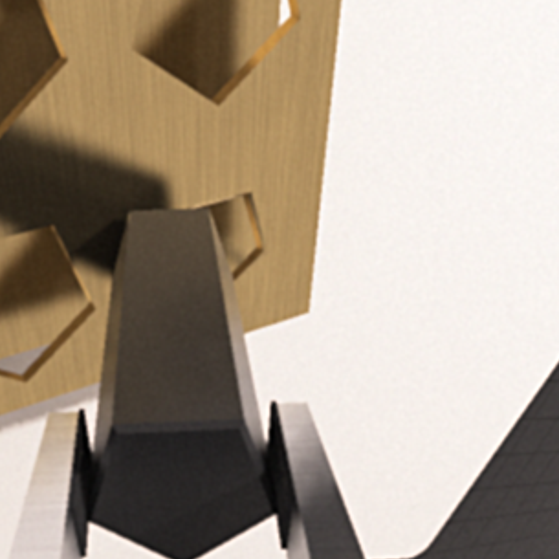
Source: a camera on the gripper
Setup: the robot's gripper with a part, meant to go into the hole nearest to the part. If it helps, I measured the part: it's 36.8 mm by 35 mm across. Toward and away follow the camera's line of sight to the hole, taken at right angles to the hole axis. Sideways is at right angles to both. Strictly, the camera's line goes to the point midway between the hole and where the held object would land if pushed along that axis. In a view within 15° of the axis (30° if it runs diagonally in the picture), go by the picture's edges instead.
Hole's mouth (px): (217, 249)
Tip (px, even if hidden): (171, 259)
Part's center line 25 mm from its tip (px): (172, 295)
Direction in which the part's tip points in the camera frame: [0.00, -0.57, 0.82]
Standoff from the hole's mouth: 8.1 mm
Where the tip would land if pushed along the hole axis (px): (159, 248)
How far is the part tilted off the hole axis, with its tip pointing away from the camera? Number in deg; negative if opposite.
23
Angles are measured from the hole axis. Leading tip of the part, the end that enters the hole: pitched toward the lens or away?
Away
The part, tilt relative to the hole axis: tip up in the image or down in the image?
Up
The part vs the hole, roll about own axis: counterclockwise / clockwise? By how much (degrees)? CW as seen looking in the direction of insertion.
1° clockwise
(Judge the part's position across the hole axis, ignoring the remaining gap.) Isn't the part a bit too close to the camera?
Yes
